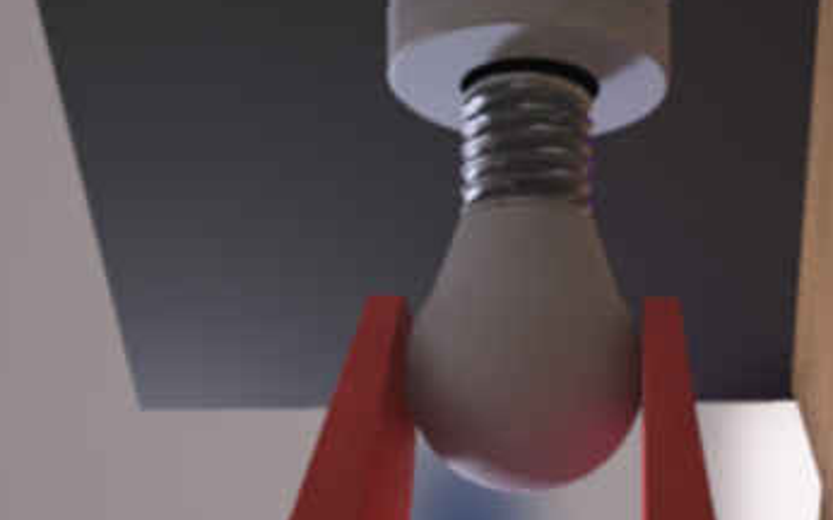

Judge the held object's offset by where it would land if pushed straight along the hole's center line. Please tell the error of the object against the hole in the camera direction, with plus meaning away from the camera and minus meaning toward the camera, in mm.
-2 mm
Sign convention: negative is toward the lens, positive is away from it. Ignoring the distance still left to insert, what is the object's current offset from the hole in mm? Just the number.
-2
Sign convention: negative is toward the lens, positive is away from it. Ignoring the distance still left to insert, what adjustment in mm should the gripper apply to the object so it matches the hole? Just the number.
2
